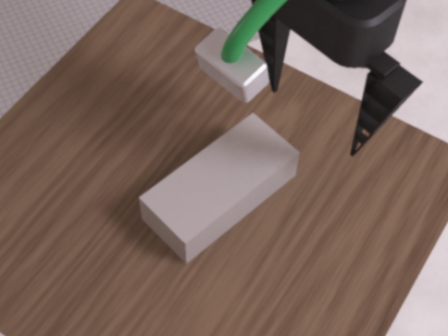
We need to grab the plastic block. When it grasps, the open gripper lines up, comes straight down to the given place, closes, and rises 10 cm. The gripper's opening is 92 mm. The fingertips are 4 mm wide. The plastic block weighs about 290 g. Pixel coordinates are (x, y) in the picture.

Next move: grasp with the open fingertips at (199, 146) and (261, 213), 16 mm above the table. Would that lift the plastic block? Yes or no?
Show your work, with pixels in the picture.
Way in: clear.
The fingers overlap it by 23 mm from their tips.
Width at the pads: 61 mm
Once gripped, the pads press on it about 5° from head-on.
Weight: about 290 g
Center of mass: (220, 186), 13 mm horizontally from the middle of where it's gripped
The pads can hold that.
Answer: Yes
